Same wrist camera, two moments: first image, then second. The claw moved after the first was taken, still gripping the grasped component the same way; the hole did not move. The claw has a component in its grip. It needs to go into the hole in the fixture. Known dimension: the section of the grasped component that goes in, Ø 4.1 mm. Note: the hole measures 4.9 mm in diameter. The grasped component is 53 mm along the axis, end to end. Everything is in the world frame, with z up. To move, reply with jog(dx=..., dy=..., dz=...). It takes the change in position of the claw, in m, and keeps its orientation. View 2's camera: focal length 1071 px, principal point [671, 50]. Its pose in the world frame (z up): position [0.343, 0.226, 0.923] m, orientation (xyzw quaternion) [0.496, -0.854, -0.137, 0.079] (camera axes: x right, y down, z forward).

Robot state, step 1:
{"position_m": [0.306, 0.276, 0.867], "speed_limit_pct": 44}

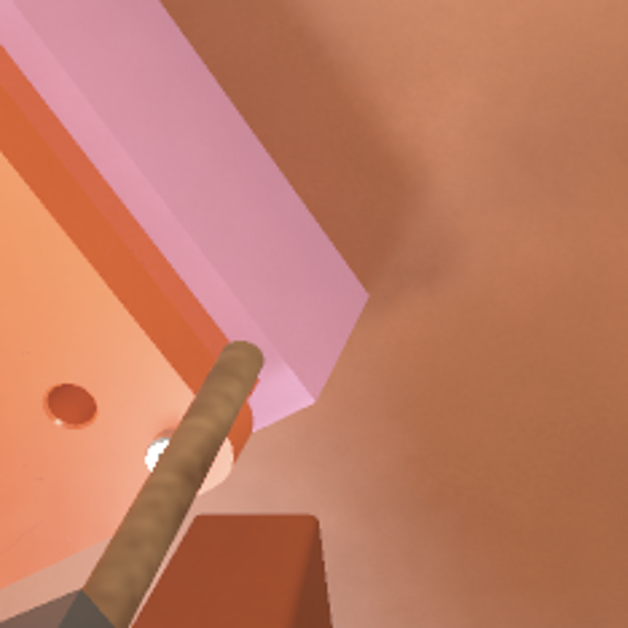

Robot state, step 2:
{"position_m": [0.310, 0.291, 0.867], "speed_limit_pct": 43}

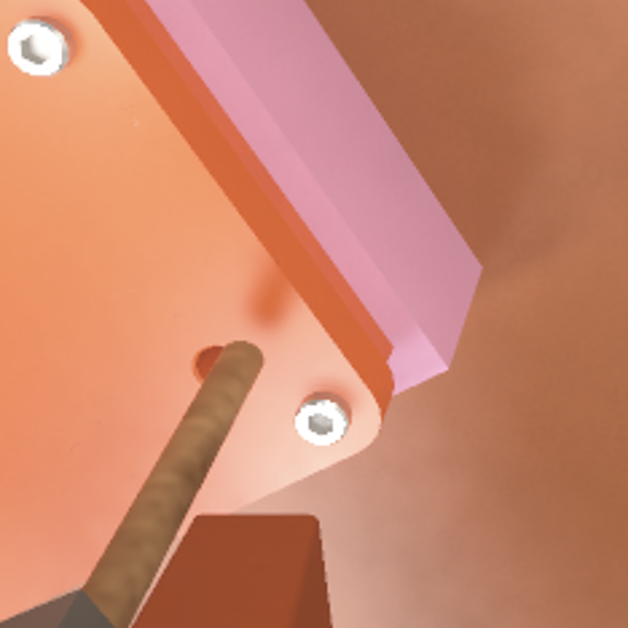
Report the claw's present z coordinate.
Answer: 0.867 m
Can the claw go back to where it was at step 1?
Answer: jog(dx=-0.004, dy=-0.015, dz=0.000)
